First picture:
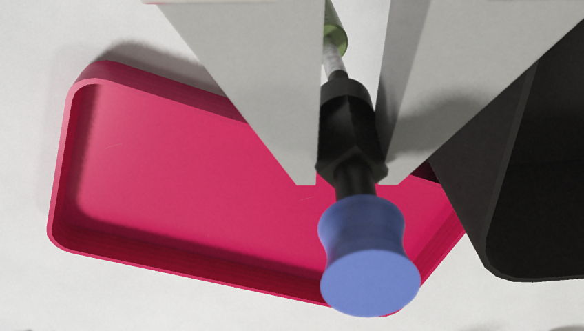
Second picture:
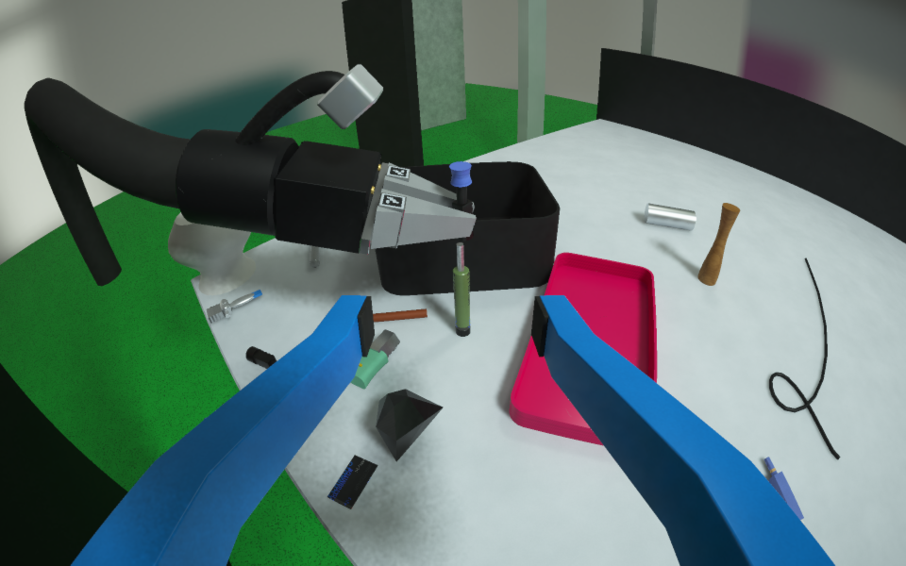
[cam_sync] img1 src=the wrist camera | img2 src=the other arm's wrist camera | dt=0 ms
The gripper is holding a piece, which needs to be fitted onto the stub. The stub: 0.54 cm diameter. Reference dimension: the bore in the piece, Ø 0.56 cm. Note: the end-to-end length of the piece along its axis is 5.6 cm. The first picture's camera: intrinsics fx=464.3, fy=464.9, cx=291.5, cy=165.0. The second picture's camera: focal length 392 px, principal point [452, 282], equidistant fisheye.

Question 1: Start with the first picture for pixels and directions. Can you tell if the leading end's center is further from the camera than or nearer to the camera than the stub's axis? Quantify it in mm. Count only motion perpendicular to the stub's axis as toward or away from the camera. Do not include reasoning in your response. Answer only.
2.8 mm further

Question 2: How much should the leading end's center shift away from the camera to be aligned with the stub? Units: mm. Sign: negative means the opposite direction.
-2.8

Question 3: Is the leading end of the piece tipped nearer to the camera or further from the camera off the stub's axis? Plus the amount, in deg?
2° further

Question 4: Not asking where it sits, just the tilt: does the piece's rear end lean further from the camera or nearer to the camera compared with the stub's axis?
nearer

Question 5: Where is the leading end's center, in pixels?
[341, 104]

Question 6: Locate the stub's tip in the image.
[338, 79]

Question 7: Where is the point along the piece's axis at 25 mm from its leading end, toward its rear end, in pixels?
[350, 162]

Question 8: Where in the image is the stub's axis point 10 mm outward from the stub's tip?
[344, 97]

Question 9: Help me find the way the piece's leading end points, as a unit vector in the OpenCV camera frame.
[0.01, -0.57, 0.82]

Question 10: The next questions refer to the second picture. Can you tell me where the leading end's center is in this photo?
[463, 235]

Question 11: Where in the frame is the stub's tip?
[460, 244]

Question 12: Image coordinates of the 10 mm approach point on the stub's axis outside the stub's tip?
[459, 232]

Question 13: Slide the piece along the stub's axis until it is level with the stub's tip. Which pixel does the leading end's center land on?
[464, 244]

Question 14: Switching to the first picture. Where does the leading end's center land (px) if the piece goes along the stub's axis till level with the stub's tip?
[337, 90]

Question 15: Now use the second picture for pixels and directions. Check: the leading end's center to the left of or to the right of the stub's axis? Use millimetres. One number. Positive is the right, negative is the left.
3.1

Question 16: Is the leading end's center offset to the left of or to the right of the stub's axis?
right
